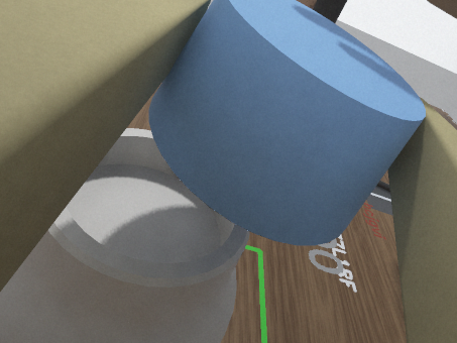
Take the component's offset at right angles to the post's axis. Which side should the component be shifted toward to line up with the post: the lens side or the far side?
the lens side
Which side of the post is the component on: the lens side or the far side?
the far side
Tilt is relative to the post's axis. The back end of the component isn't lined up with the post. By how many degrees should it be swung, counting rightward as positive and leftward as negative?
-6°
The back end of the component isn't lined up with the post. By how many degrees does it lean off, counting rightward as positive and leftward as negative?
+6°
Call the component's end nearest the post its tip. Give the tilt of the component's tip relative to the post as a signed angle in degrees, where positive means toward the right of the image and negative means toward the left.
-6°
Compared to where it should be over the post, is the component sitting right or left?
right
